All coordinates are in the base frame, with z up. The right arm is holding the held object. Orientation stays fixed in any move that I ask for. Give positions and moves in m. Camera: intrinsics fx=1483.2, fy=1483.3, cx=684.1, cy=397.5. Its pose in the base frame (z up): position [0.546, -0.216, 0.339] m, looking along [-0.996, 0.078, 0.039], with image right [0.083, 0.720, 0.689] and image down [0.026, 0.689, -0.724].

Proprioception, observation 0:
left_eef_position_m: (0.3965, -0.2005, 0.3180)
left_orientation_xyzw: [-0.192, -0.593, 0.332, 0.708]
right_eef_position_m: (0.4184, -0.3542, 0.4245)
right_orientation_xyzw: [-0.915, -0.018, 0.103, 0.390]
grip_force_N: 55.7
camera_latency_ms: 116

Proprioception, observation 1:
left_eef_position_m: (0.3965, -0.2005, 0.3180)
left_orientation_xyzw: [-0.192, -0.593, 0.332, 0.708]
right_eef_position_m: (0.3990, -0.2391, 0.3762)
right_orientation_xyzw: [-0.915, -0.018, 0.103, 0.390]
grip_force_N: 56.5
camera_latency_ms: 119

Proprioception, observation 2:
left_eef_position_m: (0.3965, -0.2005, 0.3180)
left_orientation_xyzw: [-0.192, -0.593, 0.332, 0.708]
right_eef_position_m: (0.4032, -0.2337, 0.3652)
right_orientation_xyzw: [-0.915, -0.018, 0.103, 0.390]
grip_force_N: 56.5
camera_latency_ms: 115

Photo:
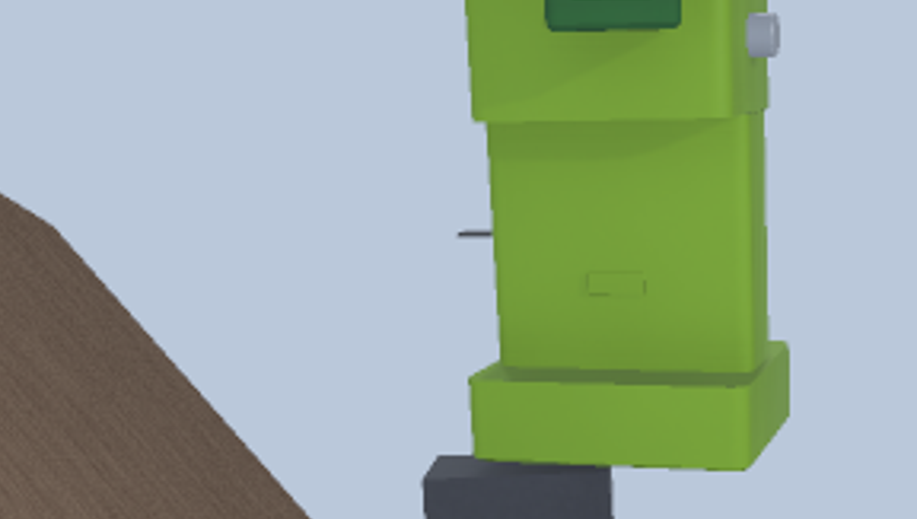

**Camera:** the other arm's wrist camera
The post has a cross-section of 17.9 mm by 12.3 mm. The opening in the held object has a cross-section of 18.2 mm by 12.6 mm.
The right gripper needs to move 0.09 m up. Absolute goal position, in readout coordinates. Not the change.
(0.4032, -0.2337, 0.4552)

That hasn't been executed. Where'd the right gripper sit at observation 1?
(0.3990, -0.2391, 0.3762)

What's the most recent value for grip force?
56.5 N
